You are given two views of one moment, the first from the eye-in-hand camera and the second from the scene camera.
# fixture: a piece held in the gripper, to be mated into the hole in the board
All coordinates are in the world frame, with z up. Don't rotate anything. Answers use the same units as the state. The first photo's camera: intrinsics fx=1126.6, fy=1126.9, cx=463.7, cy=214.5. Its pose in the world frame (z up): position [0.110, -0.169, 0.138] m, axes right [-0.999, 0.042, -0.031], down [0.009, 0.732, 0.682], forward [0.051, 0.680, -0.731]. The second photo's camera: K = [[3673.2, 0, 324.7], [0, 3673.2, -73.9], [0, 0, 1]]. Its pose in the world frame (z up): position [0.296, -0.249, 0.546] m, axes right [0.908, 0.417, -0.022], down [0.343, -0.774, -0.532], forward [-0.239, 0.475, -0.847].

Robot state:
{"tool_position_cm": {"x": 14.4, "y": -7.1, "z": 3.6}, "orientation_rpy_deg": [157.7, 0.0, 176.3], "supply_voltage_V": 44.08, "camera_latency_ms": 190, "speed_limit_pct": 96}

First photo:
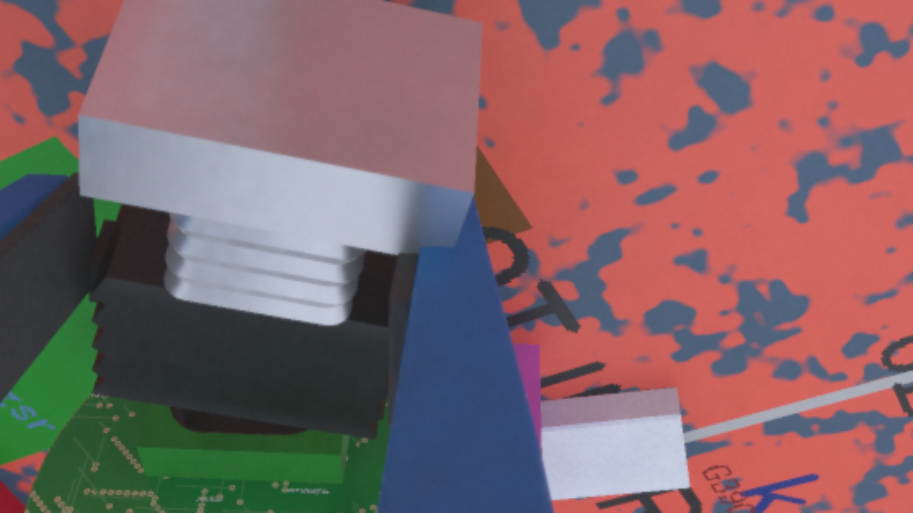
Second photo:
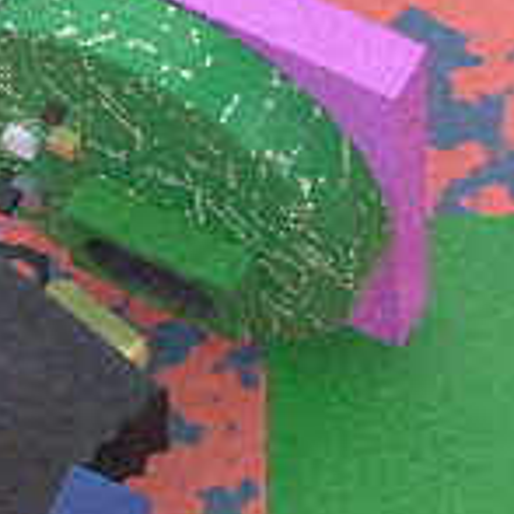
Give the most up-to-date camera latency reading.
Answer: 190 ms

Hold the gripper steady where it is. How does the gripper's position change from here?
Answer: {"x": 0.0, "y": 0.0, "z": 0.0}

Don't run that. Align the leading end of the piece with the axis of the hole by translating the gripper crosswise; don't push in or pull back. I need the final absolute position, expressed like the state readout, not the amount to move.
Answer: {"x": 14.5, "y": -7.1, "z": 3.1}
